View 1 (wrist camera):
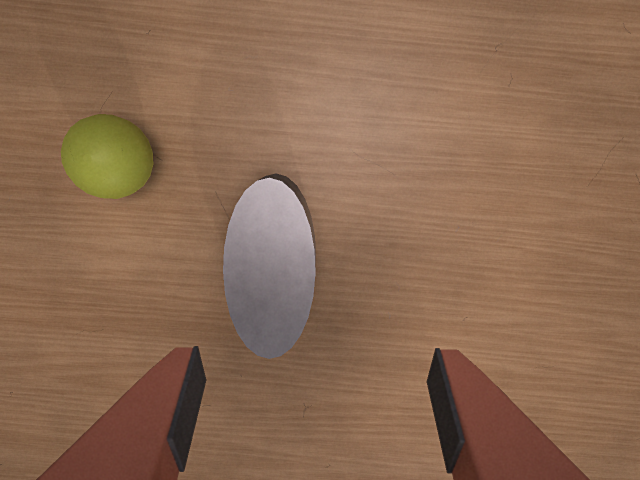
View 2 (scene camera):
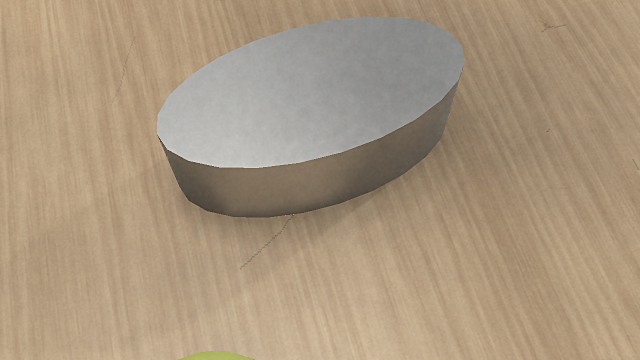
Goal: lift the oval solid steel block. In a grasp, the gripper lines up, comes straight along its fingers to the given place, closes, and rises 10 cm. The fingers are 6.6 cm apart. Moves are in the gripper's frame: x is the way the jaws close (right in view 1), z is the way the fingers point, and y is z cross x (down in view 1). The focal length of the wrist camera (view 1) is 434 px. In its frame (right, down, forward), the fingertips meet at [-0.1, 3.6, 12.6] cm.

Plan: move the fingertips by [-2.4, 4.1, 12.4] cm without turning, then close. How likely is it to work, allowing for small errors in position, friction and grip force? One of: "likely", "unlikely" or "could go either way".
likely
